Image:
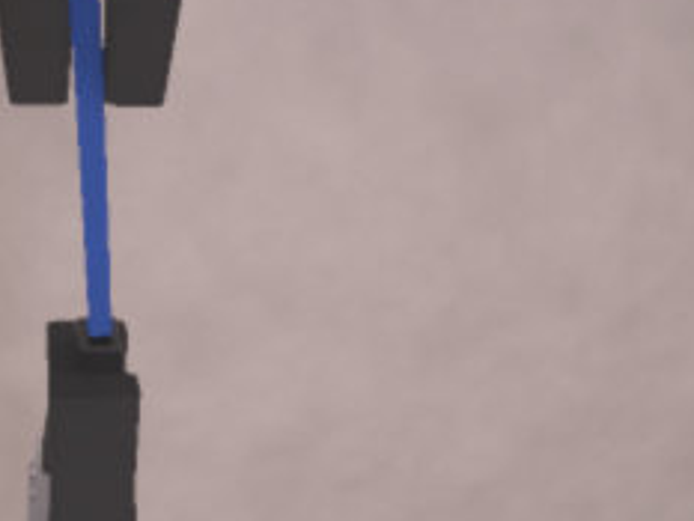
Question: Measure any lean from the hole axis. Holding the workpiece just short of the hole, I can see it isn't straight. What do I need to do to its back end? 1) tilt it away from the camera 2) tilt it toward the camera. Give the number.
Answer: 1

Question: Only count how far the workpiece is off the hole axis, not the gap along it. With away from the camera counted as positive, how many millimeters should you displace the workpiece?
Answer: 2.9 mm

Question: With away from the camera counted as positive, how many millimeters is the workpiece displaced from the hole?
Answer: -2.9 mm

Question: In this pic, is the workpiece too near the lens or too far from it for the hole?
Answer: Too near

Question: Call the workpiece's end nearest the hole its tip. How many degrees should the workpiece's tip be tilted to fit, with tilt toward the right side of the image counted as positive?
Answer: -3°
